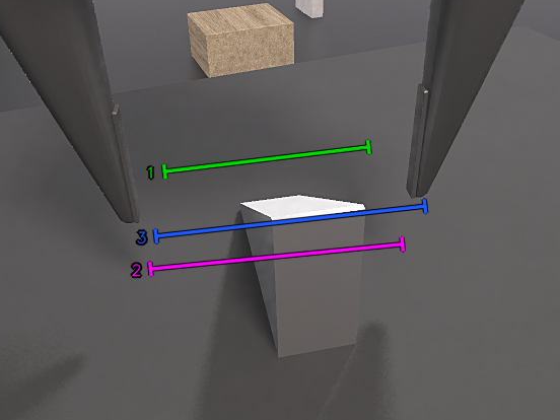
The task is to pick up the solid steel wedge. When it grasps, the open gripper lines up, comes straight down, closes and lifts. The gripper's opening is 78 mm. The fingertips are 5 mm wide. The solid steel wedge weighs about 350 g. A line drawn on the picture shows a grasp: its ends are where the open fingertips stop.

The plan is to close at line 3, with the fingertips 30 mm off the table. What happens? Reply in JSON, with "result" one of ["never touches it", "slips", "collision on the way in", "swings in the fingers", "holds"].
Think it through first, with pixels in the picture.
Open fingertips: (156, 236) and (425, 206)
Way in: clear.
The fingers overlap it by 7 mm from their tips.
Width at the pads: 22 mm
Once gripped, the pads press on it head-on.
Weight: about 350 g
Center of mass: (297, 249), 4 mm horizontally from the middle of where it's gripped
The pads can hold that.
Answer: {"result": "holds"}
